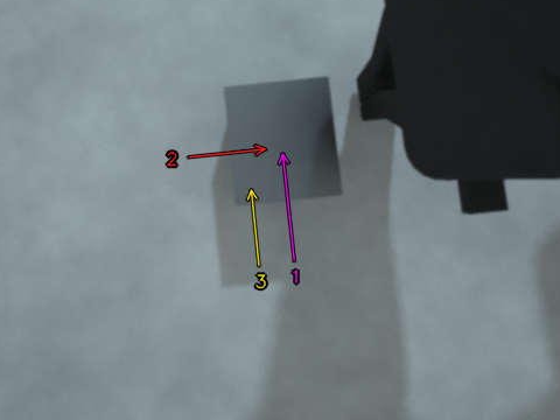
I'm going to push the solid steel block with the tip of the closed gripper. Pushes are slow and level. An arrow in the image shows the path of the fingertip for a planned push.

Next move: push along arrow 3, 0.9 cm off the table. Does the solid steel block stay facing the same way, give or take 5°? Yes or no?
No
